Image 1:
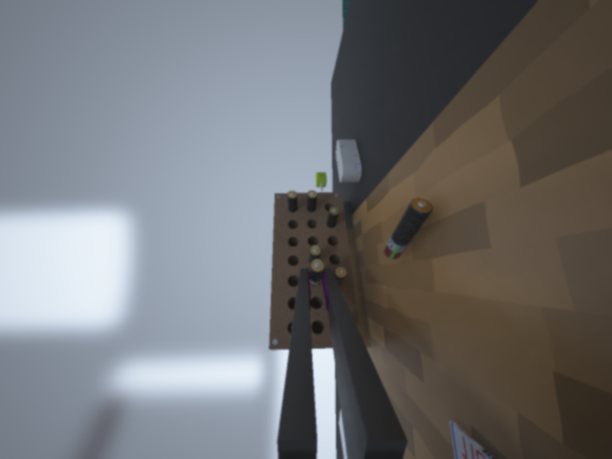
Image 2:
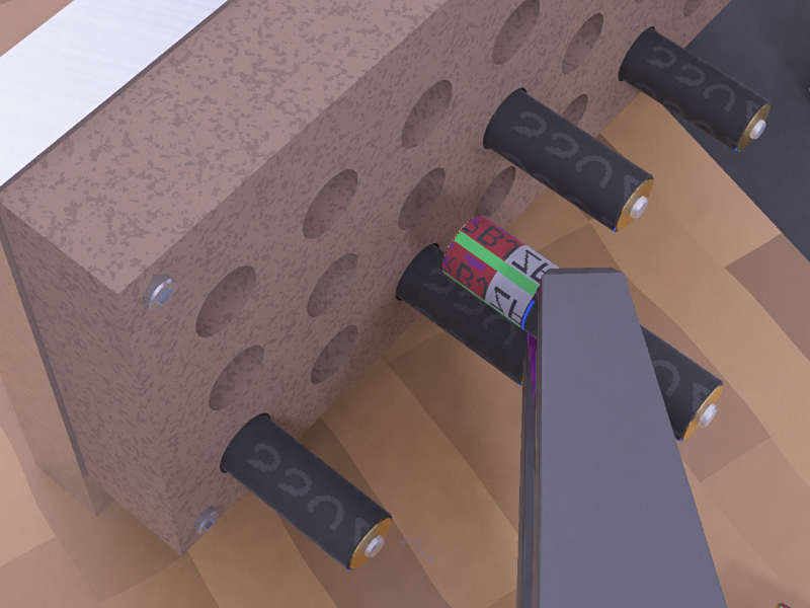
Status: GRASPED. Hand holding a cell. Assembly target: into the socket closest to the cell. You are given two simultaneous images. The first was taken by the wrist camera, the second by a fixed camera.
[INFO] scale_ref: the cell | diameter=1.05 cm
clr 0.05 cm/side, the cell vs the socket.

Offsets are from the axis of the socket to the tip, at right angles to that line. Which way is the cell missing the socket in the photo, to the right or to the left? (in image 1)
It's missing it to the left.
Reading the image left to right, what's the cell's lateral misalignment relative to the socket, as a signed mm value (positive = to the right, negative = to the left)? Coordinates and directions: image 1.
-1.5 mm
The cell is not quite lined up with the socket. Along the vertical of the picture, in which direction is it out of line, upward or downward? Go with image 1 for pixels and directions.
Downward
